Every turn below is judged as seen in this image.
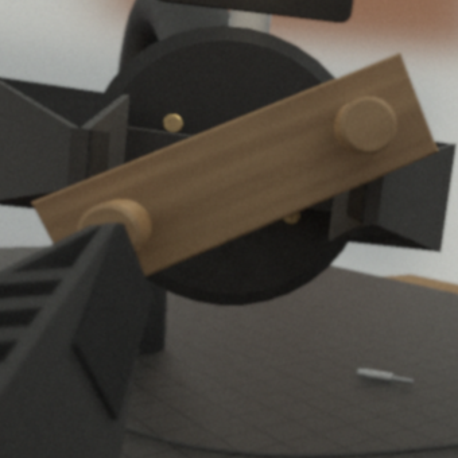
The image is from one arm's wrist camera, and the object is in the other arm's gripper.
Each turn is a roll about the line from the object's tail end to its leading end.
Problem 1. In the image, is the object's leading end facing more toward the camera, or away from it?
Toward
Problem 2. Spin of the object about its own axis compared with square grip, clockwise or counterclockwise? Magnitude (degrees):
Counterclockwise, 30°
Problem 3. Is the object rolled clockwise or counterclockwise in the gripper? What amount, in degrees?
Counterclockwise, 30°
